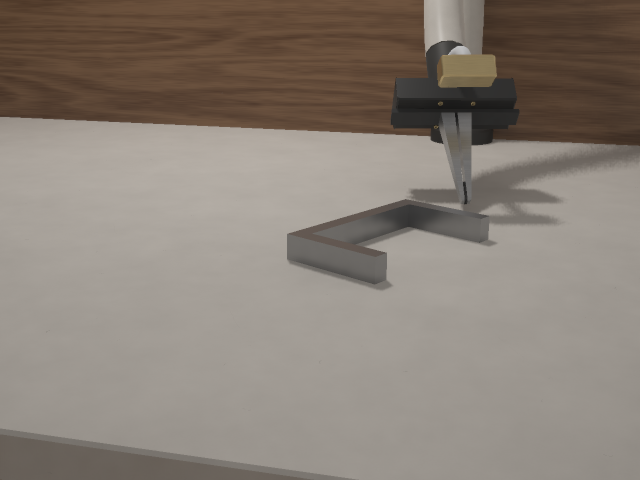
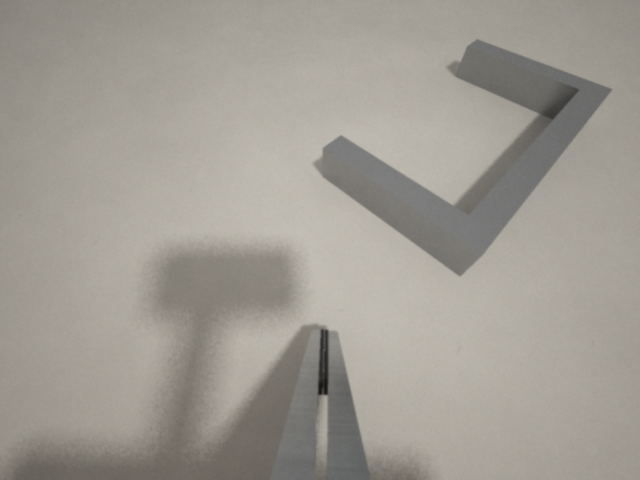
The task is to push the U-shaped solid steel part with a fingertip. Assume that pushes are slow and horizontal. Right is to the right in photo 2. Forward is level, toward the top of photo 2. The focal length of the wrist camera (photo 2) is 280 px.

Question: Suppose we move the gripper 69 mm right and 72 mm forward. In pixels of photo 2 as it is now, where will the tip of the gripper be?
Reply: (457, 192)

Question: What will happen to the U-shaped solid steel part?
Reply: It slides along with almost no turn.

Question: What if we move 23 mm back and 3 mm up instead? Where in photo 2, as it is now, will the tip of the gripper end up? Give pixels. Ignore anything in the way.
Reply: (324, 404)

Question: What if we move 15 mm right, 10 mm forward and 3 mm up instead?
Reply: (363, 308)

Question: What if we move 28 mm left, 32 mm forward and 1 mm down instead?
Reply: (260, 263)
